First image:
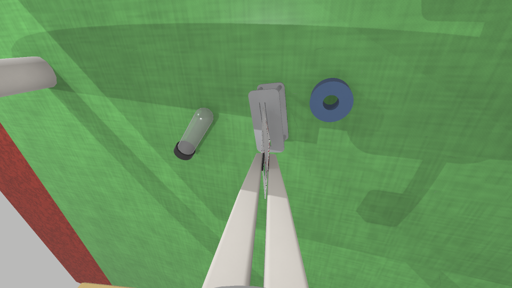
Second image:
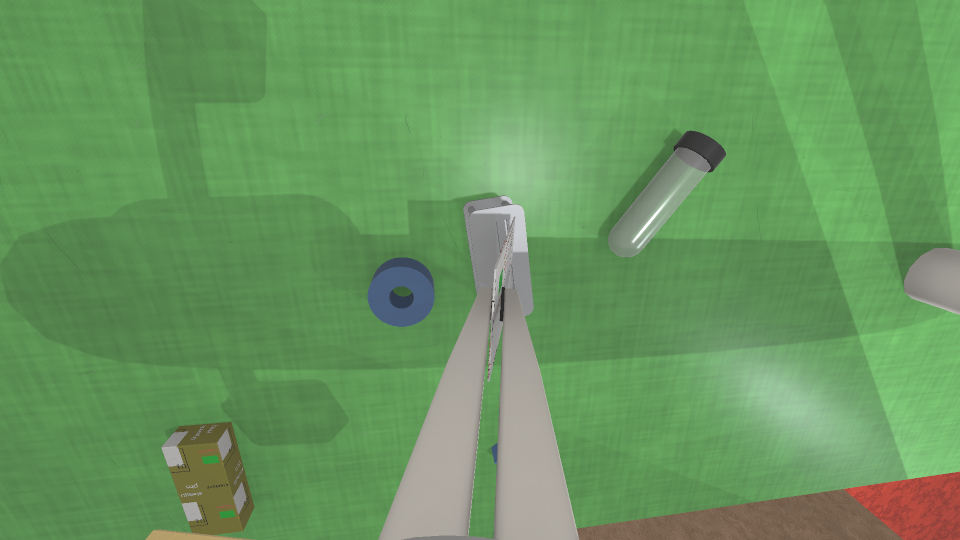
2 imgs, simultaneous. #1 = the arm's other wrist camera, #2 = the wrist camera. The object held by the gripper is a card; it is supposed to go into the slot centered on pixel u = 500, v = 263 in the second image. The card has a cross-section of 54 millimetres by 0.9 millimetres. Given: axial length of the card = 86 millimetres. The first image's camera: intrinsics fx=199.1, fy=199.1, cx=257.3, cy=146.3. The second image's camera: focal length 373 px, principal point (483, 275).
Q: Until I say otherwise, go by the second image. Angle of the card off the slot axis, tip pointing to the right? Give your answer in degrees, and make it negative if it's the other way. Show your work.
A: Tip at (511, 258)
50 mm back along its center line: (501, 292)
If it were straight, that would be at (532, 289)
The difference has a component of 29.3 px to the left
At about 1.96 px/mm, that's 29.3 / 1.96 = 14.9 mm
Its rear end leans asin(14.9 / 50) = 17° that way, so its tip points to the right
So: 17

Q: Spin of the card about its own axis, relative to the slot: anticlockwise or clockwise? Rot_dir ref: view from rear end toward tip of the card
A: clockwise

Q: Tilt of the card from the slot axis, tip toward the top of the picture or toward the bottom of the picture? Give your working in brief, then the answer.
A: Tip at (511, 258)
50 mm back along its center line: (501, 292)
If it were straight, that would be at (532, 289)
The difference has a component of 3.6 px toward the bottom of the picture
At about 1.84 px/mm, that's 3.6 / 1.84 = 2.0 mm
Its rear end leans asin(2.0 / 50) = 2° that way, so its tip points toward the top of the picture
So: up

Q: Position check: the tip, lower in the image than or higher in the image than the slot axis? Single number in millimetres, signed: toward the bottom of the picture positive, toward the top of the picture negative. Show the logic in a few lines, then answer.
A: Tip at (511, 258), slot at (500, 263)
Gap along the axis ≈ 4.9 mm
Pushed straight in, it lands at (509, 256)
Its miss has a component of 6.1 px toward the top of the picture
Scale that way ≈ 1.5 px/mm
Offset = 6.1 / 1.5 = 4.1 mm
So: -4.1
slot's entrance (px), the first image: (268, 125)
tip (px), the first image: (262, 129)
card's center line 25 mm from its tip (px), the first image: (263, 138)
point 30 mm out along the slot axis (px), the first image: (261, 136)
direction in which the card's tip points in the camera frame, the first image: [-0.02, -0.45, 0.89]
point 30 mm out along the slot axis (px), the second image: (510, 279)
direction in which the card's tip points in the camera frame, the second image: [0.16, -0.38, 0.91]
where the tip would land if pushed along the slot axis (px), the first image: (263, 128)

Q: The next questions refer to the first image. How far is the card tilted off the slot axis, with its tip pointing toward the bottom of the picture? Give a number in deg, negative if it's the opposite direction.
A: 2

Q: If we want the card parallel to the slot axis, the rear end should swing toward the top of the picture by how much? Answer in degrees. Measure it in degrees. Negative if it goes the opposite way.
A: -2

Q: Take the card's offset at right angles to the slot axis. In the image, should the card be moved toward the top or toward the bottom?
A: Top

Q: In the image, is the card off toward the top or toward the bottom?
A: Bottom
